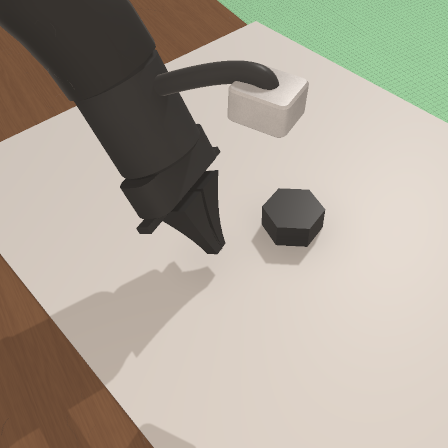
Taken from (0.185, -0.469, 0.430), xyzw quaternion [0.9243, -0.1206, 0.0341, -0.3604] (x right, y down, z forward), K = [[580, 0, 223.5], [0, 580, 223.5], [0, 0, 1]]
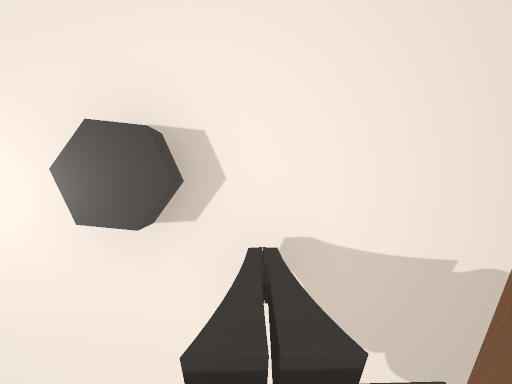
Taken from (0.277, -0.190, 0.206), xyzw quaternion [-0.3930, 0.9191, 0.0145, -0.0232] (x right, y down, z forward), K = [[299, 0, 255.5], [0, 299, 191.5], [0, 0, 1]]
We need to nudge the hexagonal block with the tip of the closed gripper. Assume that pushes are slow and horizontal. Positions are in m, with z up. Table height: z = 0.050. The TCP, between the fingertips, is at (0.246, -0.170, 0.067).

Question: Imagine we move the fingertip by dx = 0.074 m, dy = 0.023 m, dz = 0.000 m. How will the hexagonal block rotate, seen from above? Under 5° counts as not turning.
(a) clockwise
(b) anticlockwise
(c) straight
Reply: c

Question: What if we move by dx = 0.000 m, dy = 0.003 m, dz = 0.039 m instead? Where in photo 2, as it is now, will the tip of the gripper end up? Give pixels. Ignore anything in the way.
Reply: (262, 290)

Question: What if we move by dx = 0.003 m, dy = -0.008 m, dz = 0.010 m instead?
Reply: (272, 243)
